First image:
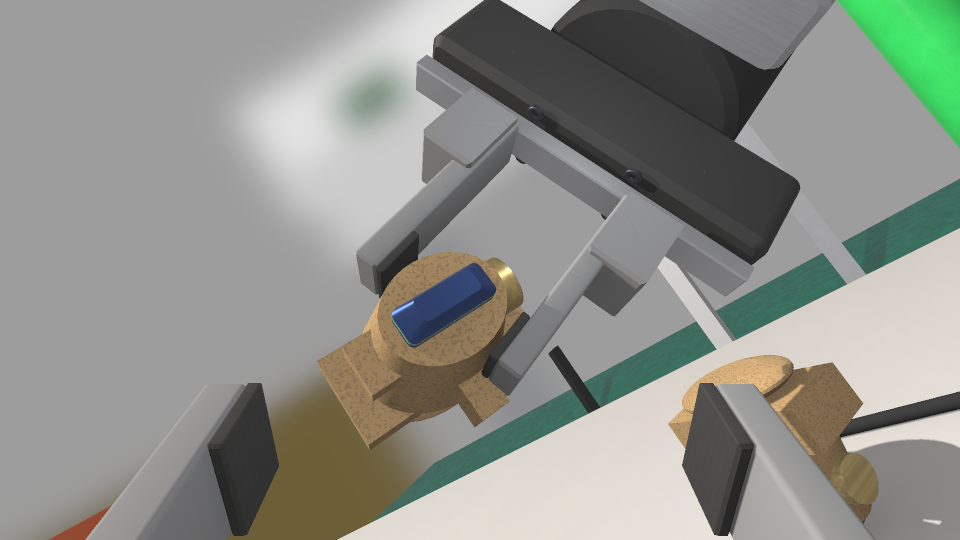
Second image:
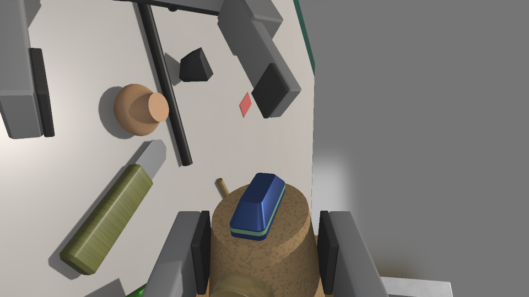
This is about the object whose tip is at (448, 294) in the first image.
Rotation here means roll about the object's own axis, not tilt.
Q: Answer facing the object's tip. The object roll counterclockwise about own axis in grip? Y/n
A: No
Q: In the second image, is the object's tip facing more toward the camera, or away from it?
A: Toward
